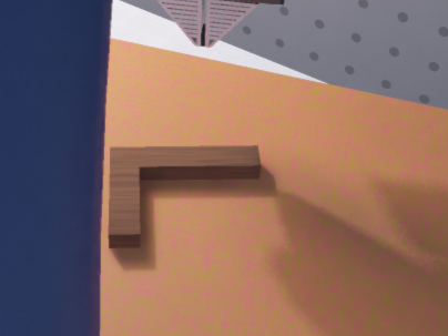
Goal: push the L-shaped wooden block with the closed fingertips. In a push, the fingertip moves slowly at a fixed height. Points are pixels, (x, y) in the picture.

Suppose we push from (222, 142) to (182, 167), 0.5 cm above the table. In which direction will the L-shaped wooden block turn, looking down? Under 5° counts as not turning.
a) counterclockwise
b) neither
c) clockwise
c
